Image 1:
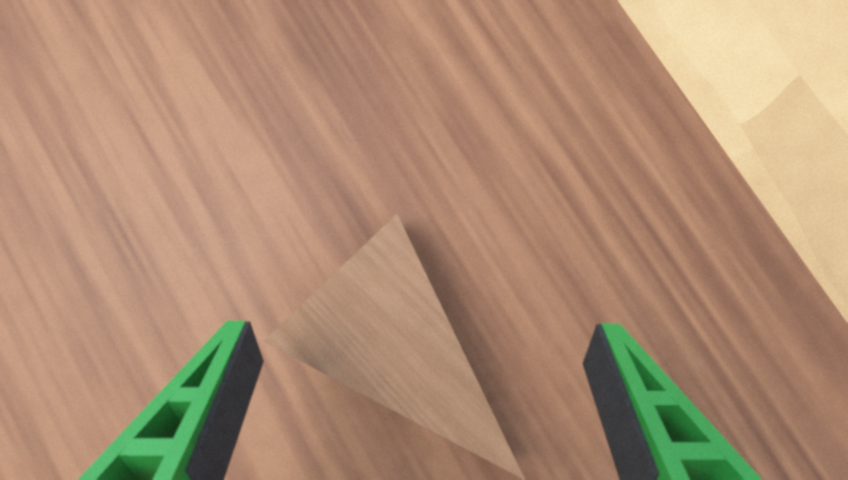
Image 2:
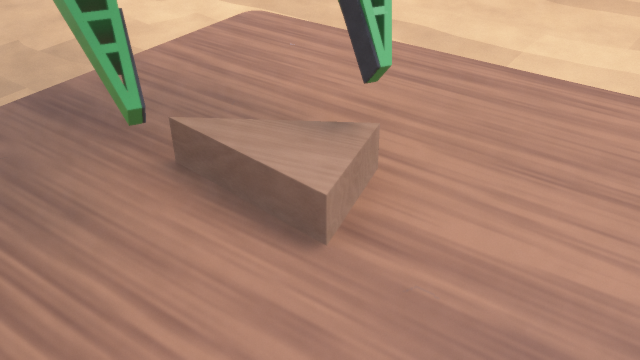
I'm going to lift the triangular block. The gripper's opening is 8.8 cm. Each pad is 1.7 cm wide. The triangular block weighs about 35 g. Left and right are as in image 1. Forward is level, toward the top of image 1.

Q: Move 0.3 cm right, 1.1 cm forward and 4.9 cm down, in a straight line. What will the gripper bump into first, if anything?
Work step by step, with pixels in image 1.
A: Path of the gripper's tip: [423, 342] to [432, 299]
Height above the table: 4.6 cm to -0.2 cm
After 1.9 cm, a finger hits the triangular block at [284, 338].
Answer: The triangular block
